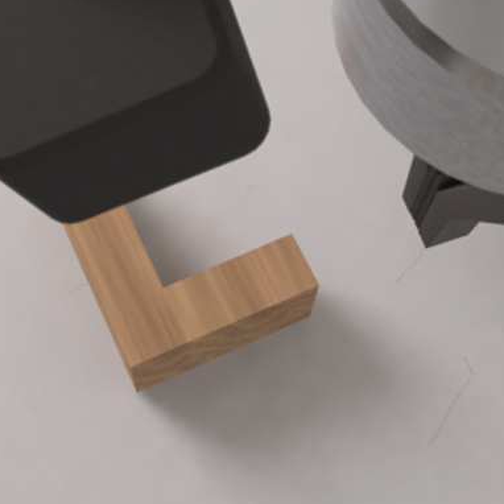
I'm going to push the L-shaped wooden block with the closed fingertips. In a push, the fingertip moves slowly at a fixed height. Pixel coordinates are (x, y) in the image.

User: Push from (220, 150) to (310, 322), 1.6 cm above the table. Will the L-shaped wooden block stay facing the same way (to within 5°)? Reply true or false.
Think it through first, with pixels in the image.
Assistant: In the image, it goes mostly down.
The center of mass is at (155, 273).
The push's line passes right of the center of mass.
Pushing down, right of the center of mass, turns it clockwise.
Answer: false
